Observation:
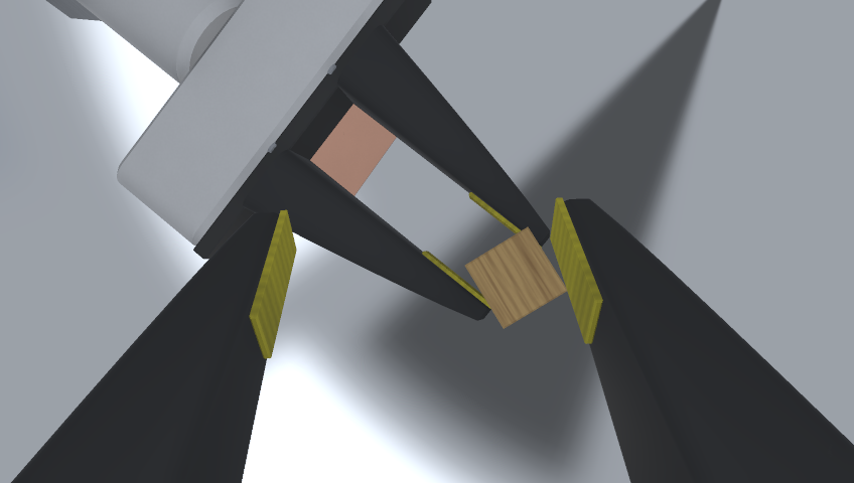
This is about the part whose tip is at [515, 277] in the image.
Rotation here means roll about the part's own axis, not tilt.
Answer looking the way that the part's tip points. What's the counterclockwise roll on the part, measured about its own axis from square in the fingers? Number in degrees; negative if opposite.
20

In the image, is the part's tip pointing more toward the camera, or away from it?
Toward
